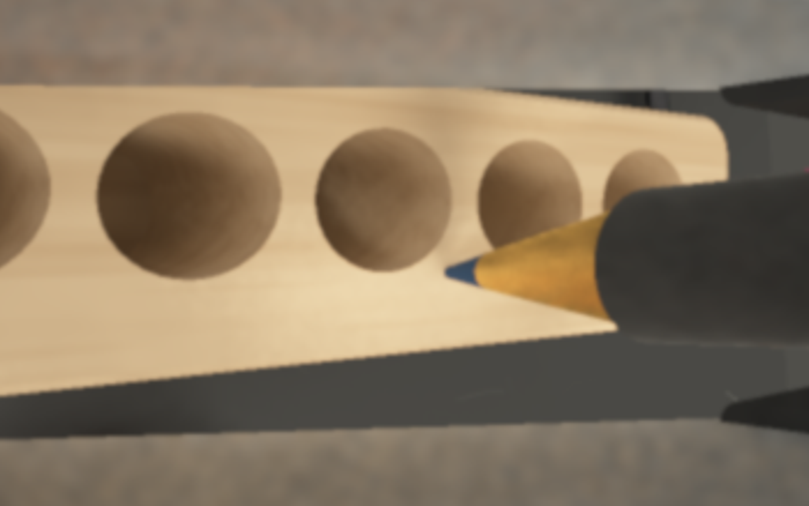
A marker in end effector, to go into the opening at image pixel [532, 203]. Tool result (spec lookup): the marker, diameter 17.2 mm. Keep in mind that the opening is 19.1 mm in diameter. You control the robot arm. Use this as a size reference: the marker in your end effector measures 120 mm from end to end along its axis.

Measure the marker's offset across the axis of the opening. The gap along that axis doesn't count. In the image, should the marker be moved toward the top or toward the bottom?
Top
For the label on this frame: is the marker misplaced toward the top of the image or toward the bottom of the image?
Bottom
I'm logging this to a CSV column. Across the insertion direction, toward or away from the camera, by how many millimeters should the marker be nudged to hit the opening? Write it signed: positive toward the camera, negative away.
-15
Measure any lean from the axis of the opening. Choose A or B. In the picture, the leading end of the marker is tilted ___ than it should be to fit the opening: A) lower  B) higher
A
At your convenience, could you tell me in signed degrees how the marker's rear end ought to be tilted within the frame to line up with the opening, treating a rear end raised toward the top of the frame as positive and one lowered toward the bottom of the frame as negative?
-2°
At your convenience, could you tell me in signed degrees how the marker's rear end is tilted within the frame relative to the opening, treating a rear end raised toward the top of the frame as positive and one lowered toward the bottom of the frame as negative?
+2°
